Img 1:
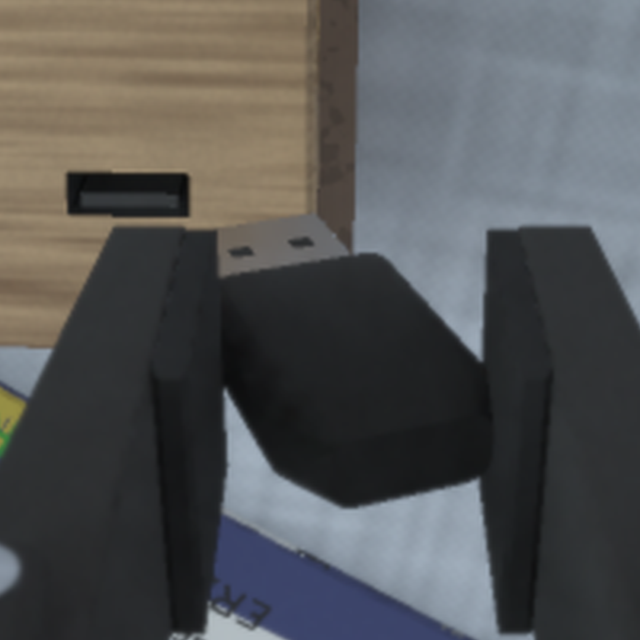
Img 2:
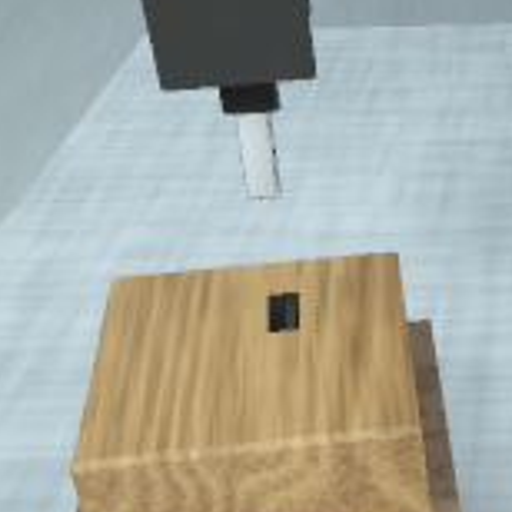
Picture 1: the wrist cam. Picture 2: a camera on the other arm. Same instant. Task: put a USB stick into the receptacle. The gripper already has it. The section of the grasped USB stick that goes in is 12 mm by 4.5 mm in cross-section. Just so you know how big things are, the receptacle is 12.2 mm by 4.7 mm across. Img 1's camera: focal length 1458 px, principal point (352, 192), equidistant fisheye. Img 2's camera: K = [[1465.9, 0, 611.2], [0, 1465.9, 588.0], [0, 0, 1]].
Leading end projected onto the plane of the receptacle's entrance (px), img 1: (260, 189)
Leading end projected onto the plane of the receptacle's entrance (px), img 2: (278, 274)
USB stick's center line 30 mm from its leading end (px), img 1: (377, 414)
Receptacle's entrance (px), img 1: (127, 194)
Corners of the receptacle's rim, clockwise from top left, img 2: (267, 294), (299, 291), (299, 329), (266, 332)
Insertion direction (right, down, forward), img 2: [0.02, 0.79, 0.62]
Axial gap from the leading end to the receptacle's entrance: 12.5 mm
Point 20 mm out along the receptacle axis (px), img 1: (94, 287)
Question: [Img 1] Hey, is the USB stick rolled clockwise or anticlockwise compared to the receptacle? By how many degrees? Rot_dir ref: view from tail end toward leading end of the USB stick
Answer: Anticlockwise, 1 degree
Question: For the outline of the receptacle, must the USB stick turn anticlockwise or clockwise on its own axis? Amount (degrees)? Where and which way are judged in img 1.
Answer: Clockwise, 1 degree
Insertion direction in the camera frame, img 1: [0.00, -0.39, 0.92]
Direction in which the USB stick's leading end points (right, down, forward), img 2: [0.08, 0.95, 0.30]
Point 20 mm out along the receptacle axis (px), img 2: (260, 182)
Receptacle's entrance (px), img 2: (283, 311)
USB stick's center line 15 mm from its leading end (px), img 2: (249, 91)
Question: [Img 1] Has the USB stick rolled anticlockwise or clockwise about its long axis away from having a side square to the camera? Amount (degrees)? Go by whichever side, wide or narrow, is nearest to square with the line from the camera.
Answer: Clockwise, 31 degrees
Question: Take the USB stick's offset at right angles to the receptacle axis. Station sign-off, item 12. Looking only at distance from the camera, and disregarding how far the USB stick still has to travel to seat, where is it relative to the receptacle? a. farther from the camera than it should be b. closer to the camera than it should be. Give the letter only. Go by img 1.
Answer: b
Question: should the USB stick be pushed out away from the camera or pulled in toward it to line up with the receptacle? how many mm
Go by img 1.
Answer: pushed out away from the camera, 4.0 mm
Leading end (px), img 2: (265, 197)
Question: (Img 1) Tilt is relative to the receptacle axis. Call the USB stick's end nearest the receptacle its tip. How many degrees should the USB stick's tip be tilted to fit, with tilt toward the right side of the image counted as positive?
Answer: 20°
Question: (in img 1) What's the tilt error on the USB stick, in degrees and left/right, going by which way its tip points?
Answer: 20° left
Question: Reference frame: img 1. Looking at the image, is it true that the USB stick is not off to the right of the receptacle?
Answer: No
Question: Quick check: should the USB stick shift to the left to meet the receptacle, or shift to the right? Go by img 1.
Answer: It should shift to the left.
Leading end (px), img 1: (252, 244)
